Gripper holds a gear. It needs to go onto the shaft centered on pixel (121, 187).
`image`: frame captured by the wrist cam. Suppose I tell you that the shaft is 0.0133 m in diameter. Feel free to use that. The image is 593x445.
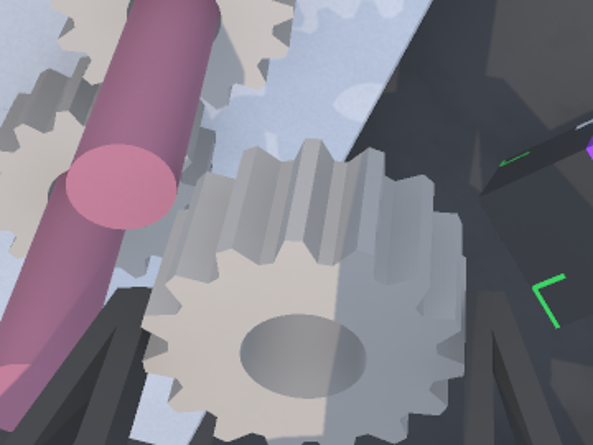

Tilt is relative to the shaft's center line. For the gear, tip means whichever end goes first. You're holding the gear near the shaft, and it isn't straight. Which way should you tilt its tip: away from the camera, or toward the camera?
away
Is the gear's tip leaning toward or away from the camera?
It's leaning toward the camera.
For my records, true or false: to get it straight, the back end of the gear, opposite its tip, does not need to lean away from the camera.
True
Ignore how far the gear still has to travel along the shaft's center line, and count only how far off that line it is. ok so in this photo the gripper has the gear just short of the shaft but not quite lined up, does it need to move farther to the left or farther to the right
farther to the left
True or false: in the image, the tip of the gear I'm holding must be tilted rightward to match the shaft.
False
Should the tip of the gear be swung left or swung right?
It should be swung left.
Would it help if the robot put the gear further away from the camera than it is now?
No
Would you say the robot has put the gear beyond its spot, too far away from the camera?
Yes
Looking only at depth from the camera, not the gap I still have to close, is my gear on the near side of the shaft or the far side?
It's on the far side.
